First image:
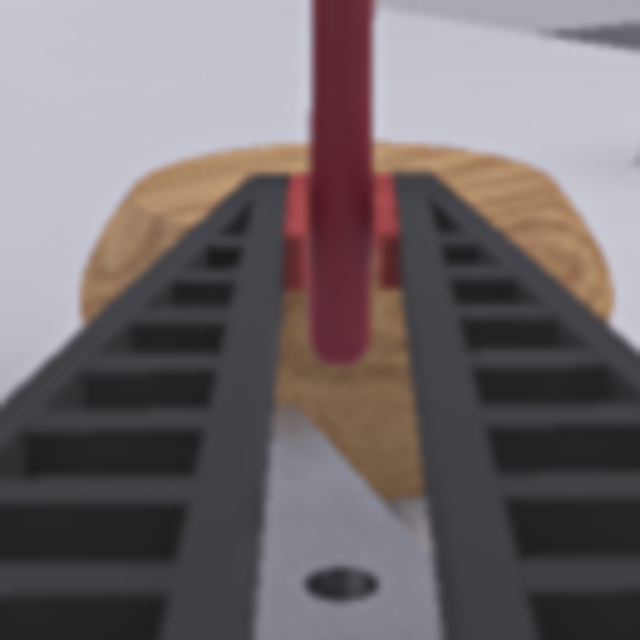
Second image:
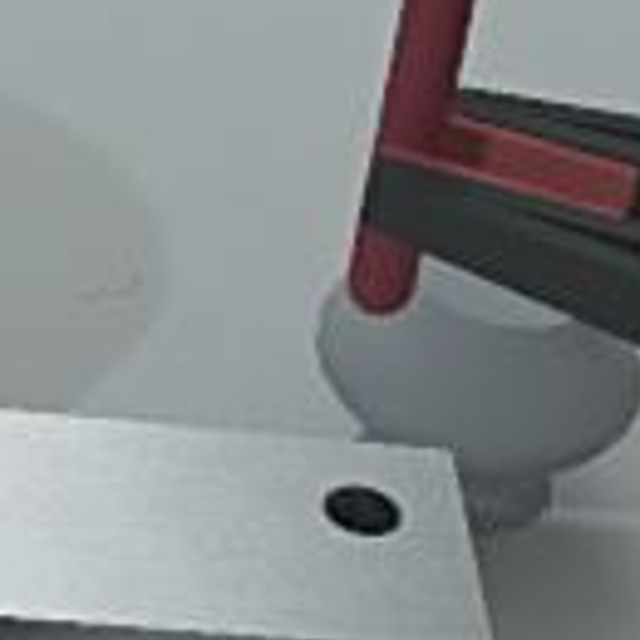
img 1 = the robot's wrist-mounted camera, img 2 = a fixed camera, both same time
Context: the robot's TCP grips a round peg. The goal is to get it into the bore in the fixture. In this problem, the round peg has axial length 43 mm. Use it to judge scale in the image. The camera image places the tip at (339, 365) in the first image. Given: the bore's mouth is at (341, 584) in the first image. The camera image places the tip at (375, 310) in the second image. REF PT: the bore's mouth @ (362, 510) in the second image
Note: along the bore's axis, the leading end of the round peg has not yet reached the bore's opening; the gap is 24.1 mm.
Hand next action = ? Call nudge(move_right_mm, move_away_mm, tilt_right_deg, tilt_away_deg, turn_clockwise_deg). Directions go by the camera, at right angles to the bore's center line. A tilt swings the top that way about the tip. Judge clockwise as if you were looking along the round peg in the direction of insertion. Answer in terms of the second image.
nudge(3.4, -0.3, 1, -1, 0)
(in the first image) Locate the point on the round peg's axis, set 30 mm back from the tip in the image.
(341, 96)
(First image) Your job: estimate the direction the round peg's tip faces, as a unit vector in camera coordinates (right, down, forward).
[0.00, 0.99, 0.15]
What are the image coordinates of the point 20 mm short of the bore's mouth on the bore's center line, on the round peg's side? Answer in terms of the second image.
(400, 352)
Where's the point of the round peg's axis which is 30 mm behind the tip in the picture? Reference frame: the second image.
(428, 53)
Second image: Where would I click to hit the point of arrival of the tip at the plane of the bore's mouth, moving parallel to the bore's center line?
(330, 501)
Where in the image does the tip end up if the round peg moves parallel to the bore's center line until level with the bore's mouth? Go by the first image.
(341, 569)
